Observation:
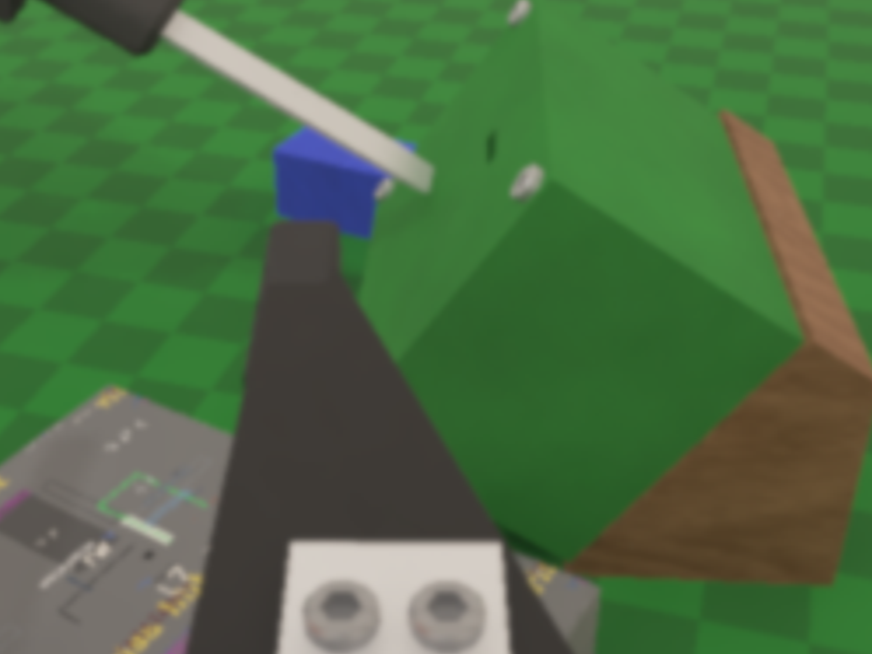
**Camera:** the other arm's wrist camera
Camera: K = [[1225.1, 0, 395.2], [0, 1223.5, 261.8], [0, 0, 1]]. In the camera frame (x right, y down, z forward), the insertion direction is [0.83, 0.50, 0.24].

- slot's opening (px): (490, 147)
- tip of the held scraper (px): (430, 181)
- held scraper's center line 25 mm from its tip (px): (329, 120)
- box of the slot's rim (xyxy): [486, 129, 495, 166]
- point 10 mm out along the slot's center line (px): (450, 122)
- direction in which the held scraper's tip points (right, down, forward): [0.85, 0.49, 0.21]
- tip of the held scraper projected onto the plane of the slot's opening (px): (449, 193)
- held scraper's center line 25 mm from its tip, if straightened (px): (331, 118)
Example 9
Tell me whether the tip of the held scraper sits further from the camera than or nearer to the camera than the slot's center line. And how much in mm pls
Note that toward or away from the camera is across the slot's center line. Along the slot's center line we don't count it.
Can't tell exactly from this view: probably between 3 mm further and 15 mm further. A closer look or another angle would help.
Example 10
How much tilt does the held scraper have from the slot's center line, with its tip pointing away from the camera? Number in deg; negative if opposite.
-2
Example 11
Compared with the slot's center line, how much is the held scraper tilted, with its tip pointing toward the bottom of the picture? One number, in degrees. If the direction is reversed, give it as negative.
-1
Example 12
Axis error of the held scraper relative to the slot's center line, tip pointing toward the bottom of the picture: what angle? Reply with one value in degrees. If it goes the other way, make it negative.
-1
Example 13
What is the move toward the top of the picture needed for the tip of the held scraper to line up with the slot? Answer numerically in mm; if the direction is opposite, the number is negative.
13
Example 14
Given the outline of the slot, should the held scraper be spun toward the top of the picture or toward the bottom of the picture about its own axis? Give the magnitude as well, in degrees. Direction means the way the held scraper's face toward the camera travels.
Unclear from this view: somewhere between 30° up and 2° down. I'd look again from closer, or from another side.
